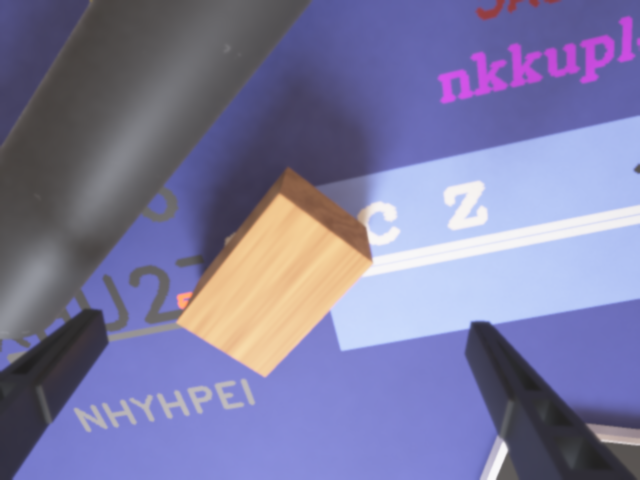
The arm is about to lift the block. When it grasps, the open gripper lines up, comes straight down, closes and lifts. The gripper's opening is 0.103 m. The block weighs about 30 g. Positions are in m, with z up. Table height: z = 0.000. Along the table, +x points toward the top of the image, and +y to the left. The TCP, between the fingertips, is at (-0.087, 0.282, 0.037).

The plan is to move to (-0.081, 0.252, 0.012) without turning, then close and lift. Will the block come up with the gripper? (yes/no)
no
